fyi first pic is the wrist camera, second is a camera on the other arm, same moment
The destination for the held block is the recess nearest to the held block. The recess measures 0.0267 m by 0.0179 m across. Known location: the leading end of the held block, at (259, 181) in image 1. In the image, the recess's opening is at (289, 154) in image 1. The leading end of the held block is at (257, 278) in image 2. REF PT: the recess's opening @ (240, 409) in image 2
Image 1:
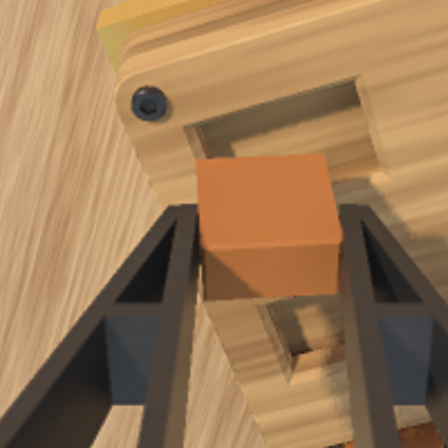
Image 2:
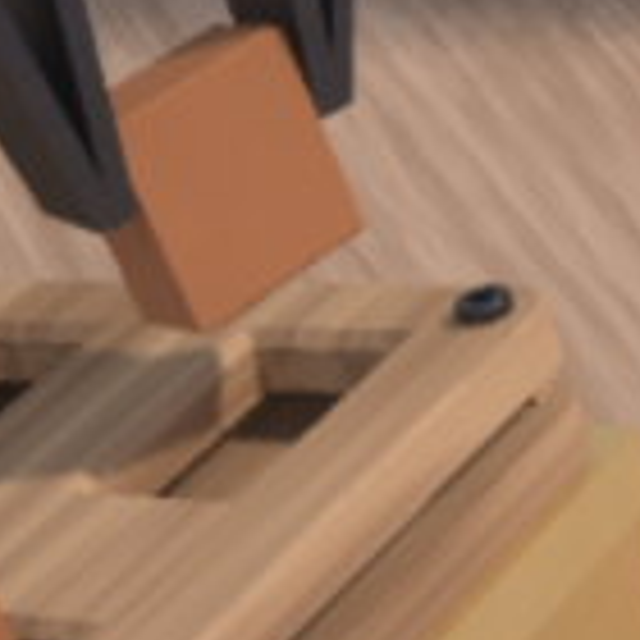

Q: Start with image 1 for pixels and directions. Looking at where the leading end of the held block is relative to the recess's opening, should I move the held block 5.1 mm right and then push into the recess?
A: Not yet. Tilt the held block's back end 2° left and 5° to the near side, pivoting on its leading end. Turn it 17° counterclockwise, as seen from its back end. Then make that move, and guide it straight in.
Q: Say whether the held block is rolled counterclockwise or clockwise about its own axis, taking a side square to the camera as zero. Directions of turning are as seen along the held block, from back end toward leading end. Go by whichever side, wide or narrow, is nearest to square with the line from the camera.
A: Clockwise
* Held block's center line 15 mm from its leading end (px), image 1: (268, 245)
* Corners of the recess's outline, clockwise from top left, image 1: (193, 131), (355, 84), (382, 175), (228, 218)
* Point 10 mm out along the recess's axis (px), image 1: (293, 187)
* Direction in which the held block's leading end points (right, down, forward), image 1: [-0.09, -0.62, 0.78]
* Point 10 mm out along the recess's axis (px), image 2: (204, 314)
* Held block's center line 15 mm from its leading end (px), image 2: (189, 131)
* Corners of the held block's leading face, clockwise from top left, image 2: (154, 325), (303, 225), (359, 232), (207, 336)
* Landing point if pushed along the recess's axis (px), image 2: (295, 385)
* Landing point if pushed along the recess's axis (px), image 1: (257, 144)
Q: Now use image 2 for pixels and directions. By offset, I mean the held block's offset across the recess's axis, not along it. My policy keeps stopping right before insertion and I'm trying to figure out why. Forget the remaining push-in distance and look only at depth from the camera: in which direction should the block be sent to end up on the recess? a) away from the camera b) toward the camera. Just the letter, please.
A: b
